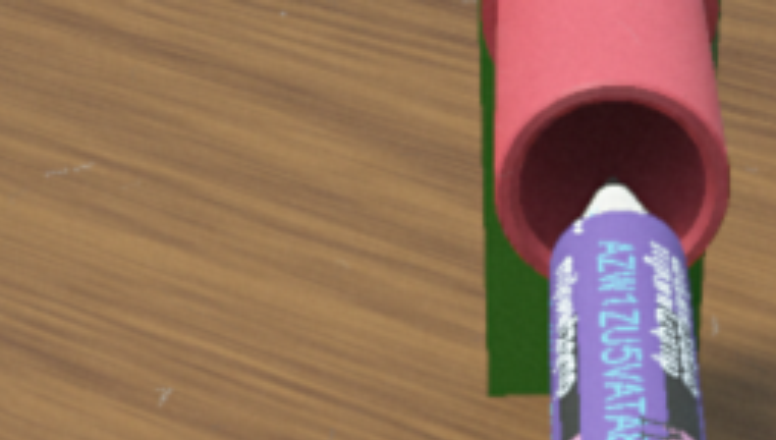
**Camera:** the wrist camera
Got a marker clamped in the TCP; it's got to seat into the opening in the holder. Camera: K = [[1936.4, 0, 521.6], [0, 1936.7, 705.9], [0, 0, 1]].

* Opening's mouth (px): [612, 193]
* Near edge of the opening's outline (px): [606, 105]
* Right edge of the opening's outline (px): [706, 184]
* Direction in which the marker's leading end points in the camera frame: [0.00, -0.69, 0.72]
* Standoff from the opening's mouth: 0.0034 m
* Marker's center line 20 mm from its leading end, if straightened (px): [620, 287]
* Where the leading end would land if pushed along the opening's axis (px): [611, 166]

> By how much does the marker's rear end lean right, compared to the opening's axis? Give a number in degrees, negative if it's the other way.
0

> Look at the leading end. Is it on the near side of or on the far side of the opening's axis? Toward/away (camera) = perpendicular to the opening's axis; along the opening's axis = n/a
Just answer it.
Near side

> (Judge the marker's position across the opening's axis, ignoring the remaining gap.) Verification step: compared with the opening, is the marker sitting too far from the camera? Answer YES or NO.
NO
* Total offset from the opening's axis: 0.0030 m
